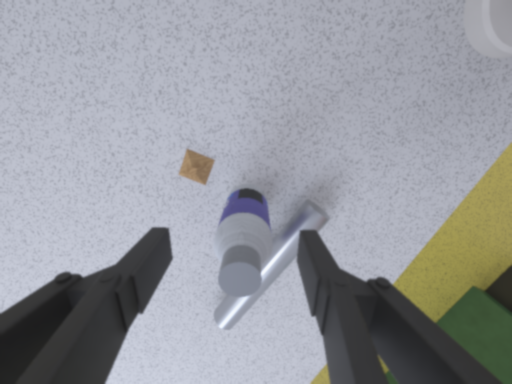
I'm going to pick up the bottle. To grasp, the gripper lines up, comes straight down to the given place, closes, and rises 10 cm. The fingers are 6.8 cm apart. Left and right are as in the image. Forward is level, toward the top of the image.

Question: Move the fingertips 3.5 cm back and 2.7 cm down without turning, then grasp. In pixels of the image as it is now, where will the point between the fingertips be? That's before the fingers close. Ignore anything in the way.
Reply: [239, 265]

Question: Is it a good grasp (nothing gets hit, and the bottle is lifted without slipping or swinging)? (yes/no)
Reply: yes
